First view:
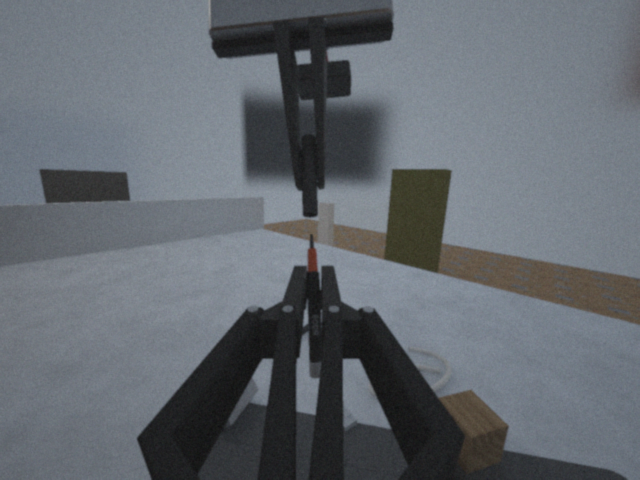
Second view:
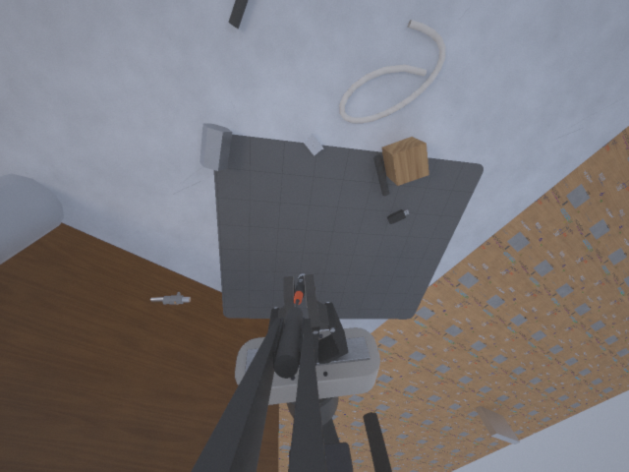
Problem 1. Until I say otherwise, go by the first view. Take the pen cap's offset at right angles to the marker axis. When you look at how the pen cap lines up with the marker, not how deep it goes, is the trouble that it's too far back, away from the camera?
No
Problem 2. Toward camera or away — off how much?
1.4 mm toward the camera.
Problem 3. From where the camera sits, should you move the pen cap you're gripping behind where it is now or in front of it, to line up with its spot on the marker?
Behind
